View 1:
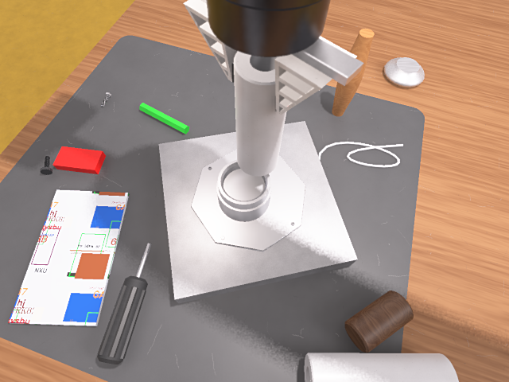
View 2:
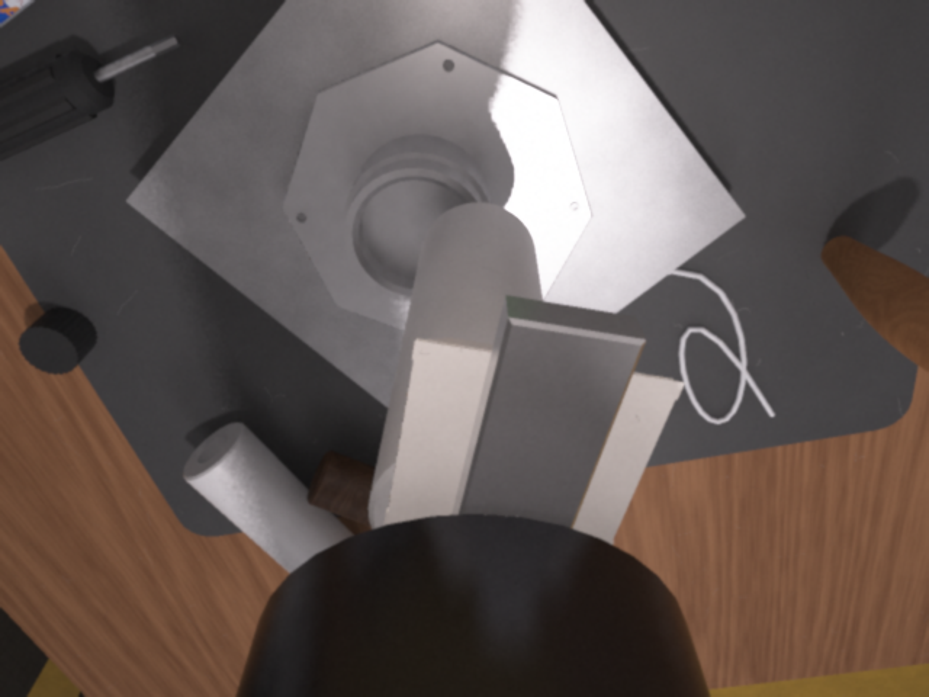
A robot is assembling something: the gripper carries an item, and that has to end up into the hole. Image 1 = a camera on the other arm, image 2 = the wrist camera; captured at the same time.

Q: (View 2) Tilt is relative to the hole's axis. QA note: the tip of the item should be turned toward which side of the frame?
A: Left
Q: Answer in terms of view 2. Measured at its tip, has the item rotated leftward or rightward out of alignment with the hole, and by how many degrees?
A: Rightward, 2°
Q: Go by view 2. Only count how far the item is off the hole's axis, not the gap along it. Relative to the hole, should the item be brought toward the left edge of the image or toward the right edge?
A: It should be brought toward the left edge.
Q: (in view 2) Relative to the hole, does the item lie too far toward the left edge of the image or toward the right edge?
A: It lies too far toward the right edge.
